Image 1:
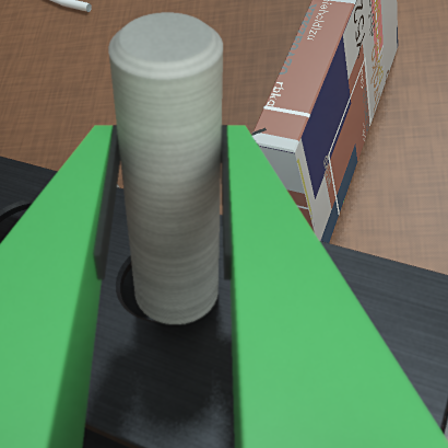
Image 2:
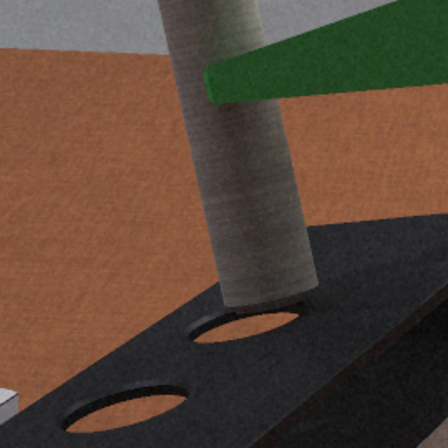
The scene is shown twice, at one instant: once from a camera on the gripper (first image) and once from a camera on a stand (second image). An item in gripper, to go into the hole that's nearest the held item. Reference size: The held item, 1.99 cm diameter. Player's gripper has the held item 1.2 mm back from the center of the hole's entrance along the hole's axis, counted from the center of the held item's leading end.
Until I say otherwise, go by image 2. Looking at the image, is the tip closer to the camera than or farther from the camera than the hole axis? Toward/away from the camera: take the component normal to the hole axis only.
Farther

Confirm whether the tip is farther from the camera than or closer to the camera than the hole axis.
Farther

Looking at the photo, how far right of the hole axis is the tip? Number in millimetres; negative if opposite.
6.6

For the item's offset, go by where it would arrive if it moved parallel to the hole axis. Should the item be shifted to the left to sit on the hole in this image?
Yes

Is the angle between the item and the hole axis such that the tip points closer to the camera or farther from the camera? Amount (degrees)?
Closer, 8°

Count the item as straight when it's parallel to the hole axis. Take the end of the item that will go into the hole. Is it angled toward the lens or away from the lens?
Toward the lens

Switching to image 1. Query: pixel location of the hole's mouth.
(166, 277)

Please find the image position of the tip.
(176, 294)

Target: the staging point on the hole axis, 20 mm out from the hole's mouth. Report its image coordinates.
(151, 223)

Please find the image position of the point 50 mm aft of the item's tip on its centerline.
(169, 133)

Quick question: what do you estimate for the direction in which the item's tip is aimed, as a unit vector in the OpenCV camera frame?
[0.00, 0.75, 0.66]

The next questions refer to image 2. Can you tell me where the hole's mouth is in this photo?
(244, 319)

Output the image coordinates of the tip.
(273, 303)

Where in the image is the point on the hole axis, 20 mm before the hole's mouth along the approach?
(222, 227)

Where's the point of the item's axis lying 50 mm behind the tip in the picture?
(221, 67)

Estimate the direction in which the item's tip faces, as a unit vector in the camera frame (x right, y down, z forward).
[0.21, 0.98, 0.02]

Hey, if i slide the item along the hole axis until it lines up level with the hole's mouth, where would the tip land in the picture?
(274, 309)

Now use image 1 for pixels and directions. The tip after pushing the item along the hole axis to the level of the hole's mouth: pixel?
(177, 297)
